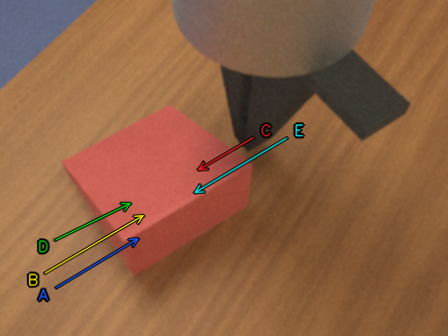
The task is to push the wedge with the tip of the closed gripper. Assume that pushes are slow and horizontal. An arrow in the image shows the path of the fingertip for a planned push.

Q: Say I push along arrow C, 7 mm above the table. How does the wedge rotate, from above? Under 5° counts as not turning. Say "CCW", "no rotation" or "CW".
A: no rotation
